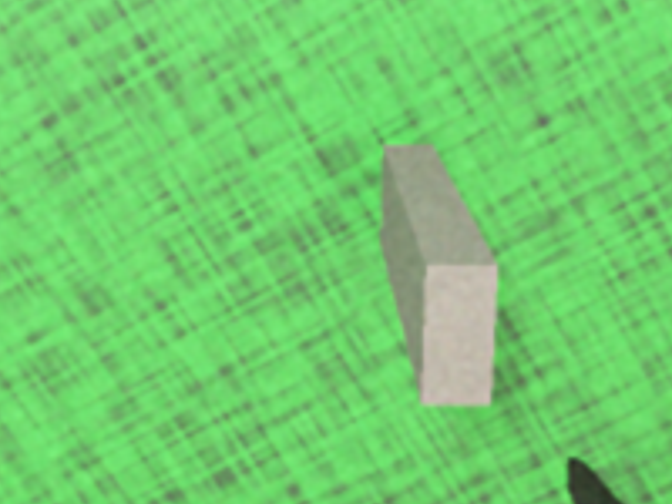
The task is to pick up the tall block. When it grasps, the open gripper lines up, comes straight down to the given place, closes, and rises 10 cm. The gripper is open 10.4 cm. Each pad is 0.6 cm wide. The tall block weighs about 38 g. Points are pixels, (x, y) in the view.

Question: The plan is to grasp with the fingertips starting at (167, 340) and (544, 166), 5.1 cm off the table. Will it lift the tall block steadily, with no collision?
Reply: Yes
